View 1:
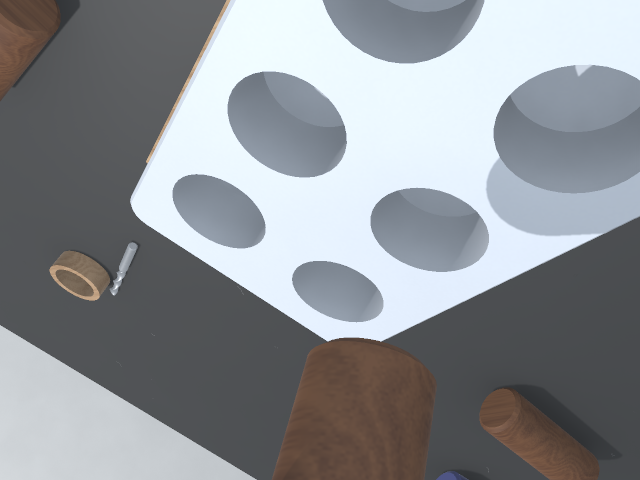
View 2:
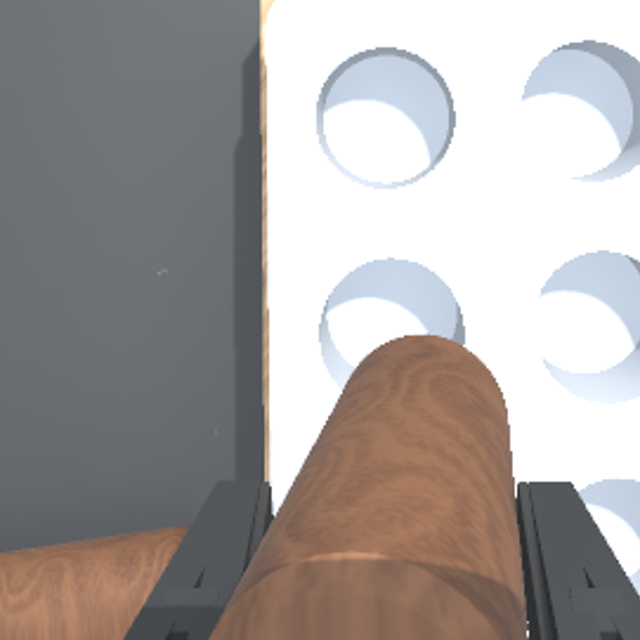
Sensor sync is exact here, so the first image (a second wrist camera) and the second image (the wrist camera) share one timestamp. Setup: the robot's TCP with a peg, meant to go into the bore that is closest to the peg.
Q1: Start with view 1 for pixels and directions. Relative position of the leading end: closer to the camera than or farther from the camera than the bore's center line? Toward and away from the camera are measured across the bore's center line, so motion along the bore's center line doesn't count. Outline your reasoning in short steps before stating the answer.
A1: View 1: leading end at (372, 365), bore at (427, 232)
View 2: leading end at (424, 419), bore at (391, 333)
Let g be the gap along the axis, d the offset away from view 1's camera, and s the offset to the right in view 1
s ≈ -2.6 mm
In view 1 it looks 24.8 mm out along the axis: 0.74 g + 0.67 d + 0.01 s = 24.8
In view 2 it looks 10.6 mm out along the axis: 0.23 g - 0.84 d + 0.5 s = 10.6
Solving: g = 37.2 mm, d = -4.0 mm
So: closer
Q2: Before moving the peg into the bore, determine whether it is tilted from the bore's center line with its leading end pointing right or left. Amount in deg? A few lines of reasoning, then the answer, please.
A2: Leading end at (372, 365)
10 mm back along its center line: (360, 421)
If it were straight, that would be at (355, 418)
The difference has a component of 5.6 px right
At about 6.23 px/mm, that's 5.6 / 6.23 = 0.9 mm
Its rear end leans asin(0.9 / 10) = 5° that way, so its leading end points left
So: left, 5°
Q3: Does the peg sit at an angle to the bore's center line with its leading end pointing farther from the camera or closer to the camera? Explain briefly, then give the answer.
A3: Leading end at (372, 365)
10 mm back along its center line: (360, 421)
If it were straight, that would be at (355, 418)
The difference has a component of 1.3 px farther from the camera
At about 2.46 px/mm, that's 1.3 / 2.46 = 0.5 mm
Its rear end leans asin(0.5 / 10) = 3° that way, so its leading end points closer to the camera
So: closer
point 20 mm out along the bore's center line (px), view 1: (406, 304)
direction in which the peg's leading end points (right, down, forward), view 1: [0.25, -0.77, 0.58]
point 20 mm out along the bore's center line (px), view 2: (391, 365)
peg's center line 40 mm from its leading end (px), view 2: (391, 577)
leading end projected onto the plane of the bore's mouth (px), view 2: (416, 347)
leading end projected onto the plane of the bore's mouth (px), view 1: (419, 216)
